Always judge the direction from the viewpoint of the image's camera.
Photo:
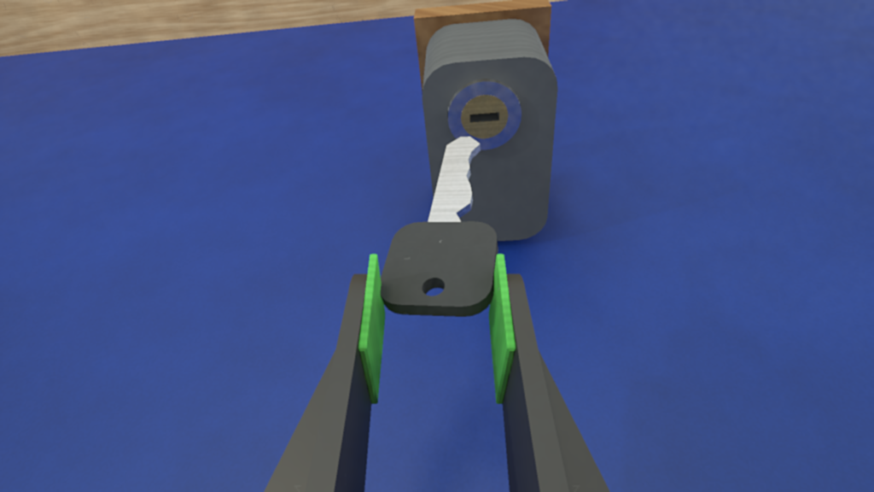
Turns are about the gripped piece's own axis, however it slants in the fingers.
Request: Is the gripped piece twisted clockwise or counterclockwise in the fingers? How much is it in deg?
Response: counterclockwise, 10°
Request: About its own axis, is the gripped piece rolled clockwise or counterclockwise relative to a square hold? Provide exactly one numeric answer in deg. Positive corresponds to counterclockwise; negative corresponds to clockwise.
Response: 10
